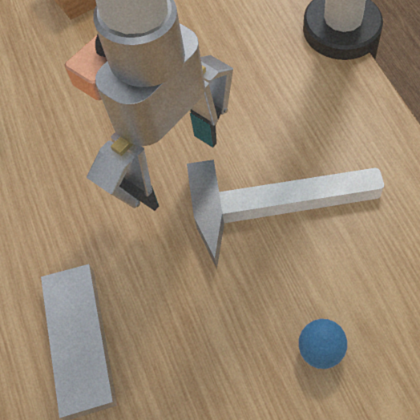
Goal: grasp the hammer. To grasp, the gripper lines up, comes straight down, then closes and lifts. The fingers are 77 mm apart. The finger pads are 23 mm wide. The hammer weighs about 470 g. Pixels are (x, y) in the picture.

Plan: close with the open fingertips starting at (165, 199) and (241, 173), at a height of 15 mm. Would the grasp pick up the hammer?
Yes
